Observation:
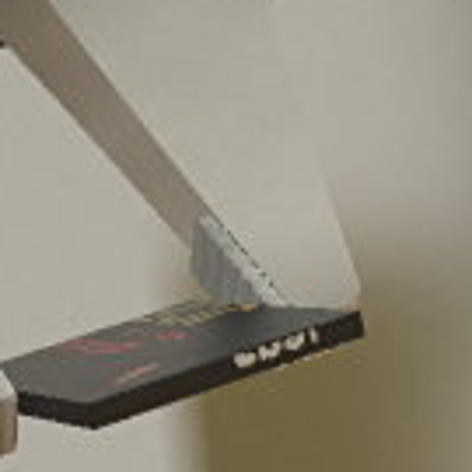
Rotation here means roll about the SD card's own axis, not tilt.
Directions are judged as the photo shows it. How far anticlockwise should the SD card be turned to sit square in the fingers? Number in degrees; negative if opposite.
-2
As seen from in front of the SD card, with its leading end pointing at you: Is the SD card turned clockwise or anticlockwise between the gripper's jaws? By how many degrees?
2 degrees anticlockwise
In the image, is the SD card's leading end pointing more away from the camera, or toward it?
toward
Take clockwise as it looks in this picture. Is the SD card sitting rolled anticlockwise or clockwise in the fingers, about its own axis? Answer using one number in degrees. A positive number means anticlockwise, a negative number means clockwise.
2
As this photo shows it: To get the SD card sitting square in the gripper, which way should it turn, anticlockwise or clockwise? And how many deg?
2 degrees clockwise
